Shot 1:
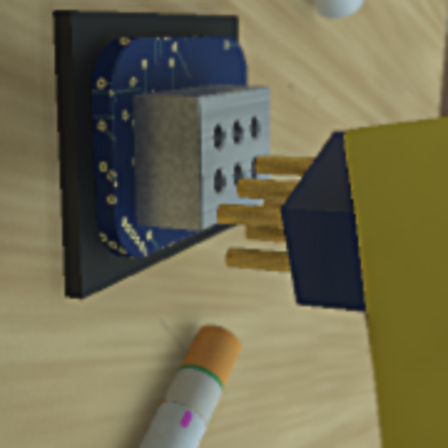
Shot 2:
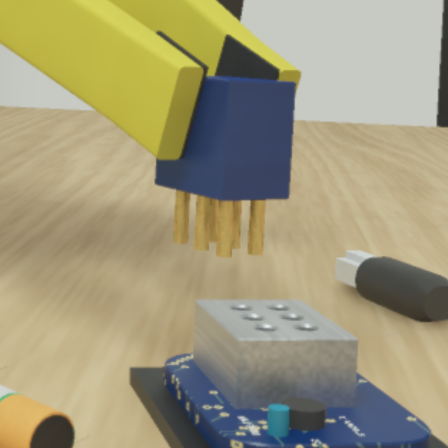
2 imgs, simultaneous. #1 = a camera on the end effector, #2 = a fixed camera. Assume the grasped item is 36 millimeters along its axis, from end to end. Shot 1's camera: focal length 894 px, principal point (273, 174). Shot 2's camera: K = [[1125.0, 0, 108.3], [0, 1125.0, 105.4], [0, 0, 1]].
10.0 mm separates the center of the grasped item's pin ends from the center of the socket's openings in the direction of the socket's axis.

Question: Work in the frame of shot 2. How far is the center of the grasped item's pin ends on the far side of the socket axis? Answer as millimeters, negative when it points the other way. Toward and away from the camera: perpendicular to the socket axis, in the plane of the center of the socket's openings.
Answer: +16.9
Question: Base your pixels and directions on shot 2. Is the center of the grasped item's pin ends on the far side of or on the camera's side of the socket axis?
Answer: far side
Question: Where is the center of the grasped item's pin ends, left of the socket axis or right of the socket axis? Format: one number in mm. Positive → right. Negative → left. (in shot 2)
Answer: -11.9
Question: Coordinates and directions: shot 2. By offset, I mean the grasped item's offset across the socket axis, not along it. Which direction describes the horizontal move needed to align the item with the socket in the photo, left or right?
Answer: Right
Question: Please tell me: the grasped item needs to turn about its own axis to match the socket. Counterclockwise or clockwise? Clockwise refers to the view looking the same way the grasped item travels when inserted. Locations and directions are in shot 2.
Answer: clockwise
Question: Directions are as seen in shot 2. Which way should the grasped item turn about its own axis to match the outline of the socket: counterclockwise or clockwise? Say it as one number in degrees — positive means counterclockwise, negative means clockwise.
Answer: -20
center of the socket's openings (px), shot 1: (238, 153)
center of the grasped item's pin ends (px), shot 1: (244, 209)
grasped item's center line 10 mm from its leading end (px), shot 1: (302, 213)
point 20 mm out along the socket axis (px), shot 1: (341, 158)
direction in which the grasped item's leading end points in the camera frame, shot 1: [-0.92, -0.05, 0.38]
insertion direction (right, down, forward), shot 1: [-0.93, -0.06, 0.38]
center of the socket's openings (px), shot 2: (272, 317)
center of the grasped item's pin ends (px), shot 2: (216, 248)
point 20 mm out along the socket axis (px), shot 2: (277, 216)
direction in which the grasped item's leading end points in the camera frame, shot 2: [-0.05, 1.00, 0.05]
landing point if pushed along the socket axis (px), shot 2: (214, 294)
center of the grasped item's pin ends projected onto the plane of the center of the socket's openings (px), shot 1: (190, 205)
